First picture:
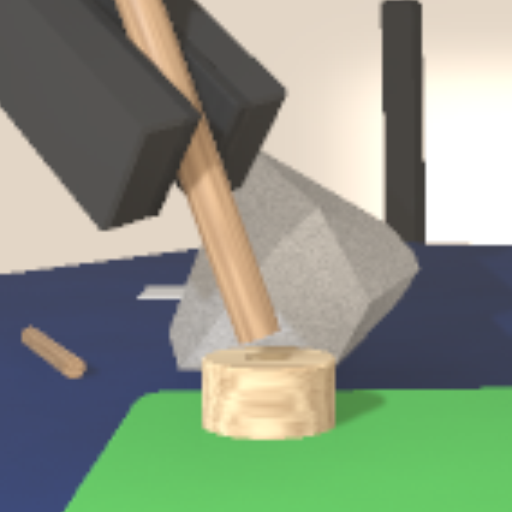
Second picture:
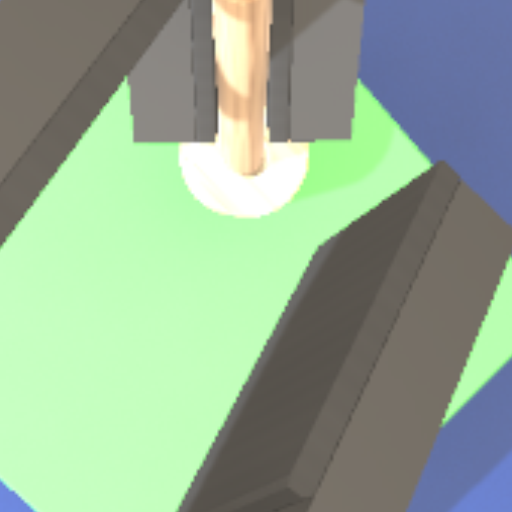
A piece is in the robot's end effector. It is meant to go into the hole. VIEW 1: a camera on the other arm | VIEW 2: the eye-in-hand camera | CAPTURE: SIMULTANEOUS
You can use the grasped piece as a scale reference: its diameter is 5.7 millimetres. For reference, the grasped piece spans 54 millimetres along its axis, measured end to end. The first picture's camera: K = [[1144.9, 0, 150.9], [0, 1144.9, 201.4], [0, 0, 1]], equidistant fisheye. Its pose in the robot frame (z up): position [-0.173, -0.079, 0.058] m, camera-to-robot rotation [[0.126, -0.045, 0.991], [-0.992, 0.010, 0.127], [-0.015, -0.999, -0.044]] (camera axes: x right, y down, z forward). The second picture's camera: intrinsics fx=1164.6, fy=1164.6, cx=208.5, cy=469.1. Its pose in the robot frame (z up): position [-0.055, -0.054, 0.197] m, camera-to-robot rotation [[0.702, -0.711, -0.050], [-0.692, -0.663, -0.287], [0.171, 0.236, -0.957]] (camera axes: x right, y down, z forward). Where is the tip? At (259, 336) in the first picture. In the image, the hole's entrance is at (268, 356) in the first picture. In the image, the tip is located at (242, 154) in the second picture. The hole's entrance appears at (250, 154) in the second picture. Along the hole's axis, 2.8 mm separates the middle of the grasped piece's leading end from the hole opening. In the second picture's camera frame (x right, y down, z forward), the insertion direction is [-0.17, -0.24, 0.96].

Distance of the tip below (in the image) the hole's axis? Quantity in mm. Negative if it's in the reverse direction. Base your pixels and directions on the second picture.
0.1
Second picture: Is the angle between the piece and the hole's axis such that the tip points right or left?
Right
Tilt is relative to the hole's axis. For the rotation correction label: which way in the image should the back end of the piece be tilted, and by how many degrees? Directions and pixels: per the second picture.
Right, 11°
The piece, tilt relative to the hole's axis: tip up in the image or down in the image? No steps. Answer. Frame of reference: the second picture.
Down
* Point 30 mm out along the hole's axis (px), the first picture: (266, 121)
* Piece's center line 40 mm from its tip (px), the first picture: (154, 42)
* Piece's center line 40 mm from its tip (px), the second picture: (242, 36)
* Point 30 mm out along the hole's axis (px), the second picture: (303, 148)
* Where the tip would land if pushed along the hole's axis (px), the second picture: (238, 154)
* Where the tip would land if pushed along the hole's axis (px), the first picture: (259, 358)
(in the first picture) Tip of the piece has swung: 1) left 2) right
2
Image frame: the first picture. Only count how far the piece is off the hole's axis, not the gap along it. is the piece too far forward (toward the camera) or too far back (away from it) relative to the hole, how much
too far forward, 1.2 mm
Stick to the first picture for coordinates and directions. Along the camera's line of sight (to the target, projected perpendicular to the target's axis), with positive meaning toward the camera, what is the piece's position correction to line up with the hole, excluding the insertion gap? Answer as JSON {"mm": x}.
{"mm": -1.2}
